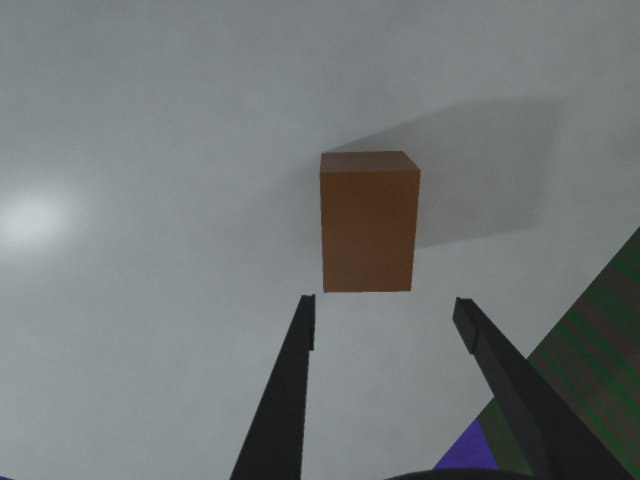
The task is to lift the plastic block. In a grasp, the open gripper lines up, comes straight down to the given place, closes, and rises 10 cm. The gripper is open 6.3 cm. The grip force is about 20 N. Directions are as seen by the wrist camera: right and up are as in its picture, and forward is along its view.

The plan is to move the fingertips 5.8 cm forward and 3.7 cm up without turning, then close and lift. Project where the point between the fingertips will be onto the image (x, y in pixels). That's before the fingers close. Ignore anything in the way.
(368, 228)

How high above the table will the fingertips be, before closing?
3.2 cm

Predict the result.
It's held firmly, and lifts cleanly.

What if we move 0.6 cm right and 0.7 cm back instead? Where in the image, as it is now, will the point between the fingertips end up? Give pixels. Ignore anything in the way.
(401, 309)

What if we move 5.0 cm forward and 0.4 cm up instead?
(369, 283)
